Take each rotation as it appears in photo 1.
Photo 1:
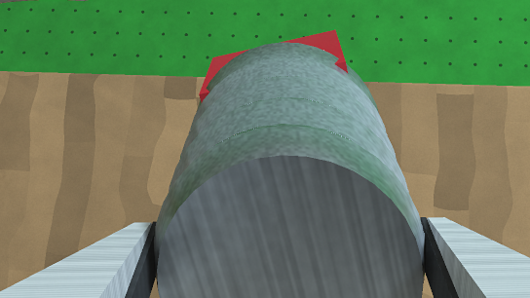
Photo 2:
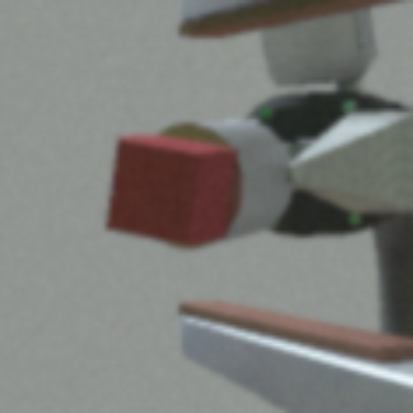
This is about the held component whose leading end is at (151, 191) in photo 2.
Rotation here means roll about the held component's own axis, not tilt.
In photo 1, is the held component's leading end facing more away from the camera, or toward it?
away
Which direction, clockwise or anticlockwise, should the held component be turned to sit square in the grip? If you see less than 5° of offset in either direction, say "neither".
clockwise
